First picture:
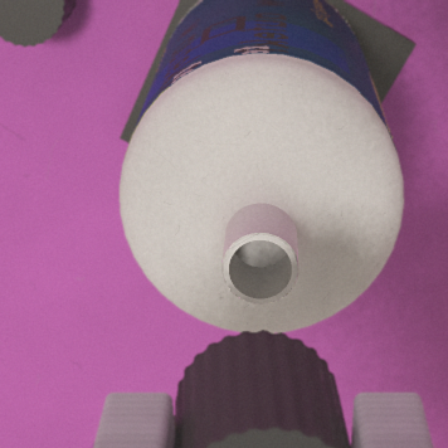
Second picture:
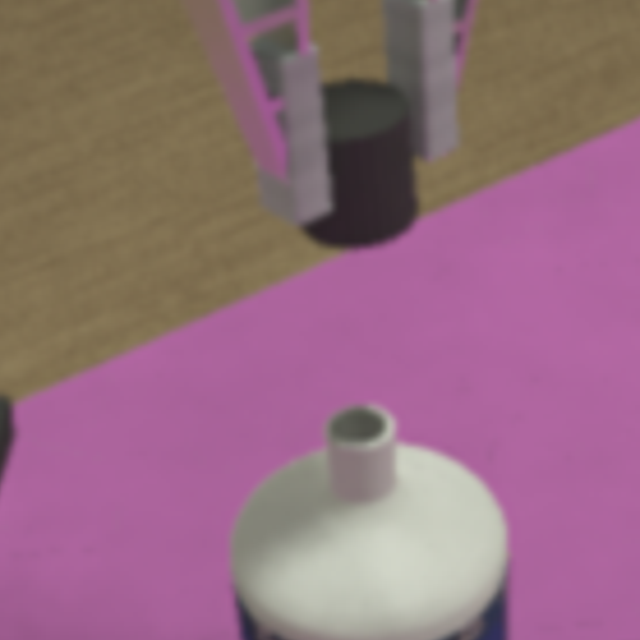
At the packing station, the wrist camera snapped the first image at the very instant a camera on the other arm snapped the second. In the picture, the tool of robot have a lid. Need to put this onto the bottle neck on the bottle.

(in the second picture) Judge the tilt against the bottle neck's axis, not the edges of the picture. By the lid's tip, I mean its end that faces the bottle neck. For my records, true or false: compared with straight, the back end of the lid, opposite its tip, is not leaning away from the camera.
True

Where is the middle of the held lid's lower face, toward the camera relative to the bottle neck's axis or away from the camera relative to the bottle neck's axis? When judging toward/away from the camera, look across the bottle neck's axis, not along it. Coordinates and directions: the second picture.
toward

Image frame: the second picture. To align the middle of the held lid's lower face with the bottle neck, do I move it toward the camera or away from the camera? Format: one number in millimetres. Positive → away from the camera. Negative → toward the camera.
2.9

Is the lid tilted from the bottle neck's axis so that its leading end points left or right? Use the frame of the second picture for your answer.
right
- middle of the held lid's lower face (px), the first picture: (257, 402)
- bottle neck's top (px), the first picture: (260, 270)
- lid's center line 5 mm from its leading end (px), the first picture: (259, 426)
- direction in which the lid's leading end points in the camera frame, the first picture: [-0.05, -0.58, 0.81]
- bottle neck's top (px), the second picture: (359, 426)
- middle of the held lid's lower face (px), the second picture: (358, 216)
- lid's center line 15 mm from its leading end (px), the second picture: (349, 134)
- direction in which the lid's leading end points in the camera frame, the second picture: [0.10, 0.83, 0.55]
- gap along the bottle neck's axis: 44.7 mm
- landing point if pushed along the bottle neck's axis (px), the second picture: (373, 435)
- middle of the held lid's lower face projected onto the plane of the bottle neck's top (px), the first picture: (260, 247)

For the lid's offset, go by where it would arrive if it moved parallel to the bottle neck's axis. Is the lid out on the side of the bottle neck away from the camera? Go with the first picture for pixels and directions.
No

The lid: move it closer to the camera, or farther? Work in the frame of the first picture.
Farther

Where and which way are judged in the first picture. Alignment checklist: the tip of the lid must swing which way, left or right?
right

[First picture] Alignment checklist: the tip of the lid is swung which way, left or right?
left
